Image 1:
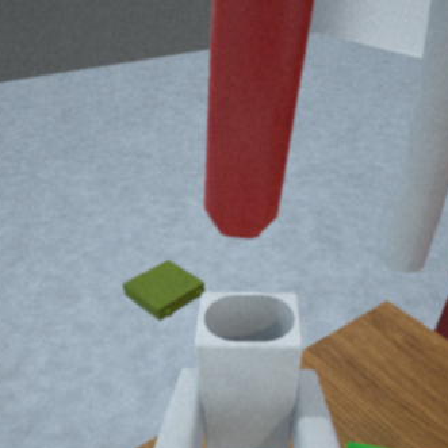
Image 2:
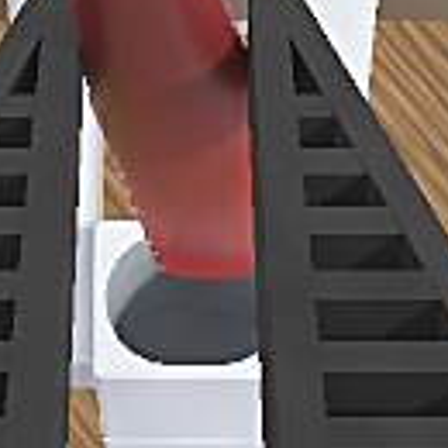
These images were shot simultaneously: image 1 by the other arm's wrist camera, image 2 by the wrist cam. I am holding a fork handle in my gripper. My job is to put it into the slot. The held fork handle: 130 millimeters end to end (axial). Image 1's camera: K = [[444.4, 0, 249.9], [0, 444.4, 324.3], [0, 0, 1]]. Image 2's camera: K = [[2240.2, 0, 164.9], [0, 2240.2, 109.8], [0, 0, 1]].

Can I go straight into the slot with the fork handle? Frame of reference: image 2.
Not yet. Swing the fork handle's tail end 6° right, pivoting on its leading end. Then slide it straight in.
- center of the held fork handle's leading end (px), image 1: (239, 230)
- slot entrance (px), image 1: (249, 317)
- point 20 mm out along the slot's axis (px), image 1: (250, 230)
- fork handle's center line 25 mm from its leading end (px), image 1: (256, 63)
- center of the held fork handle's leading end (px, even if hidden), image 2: (219, 245)
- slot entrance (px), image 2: (195, 298)
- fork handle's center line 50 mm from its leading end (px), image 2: (166, 69)
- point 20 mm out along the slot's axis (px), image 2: (198, 247)
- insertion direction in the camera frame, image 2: [0.00, 0.31, 0.95]
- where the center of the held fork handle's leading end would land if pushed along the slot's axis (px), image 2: (215, 296)
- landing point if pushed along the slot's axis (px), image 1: (239, 317)
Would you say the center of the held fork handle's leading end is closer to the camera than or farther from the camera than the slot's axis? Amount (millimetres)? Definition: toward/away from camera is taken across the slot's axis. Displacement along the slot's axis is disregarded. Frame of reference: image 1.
closer, 0.1 mm
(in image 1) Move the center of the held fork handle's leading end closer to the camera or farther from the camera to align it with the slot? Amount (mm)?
farther, 0.1 mm
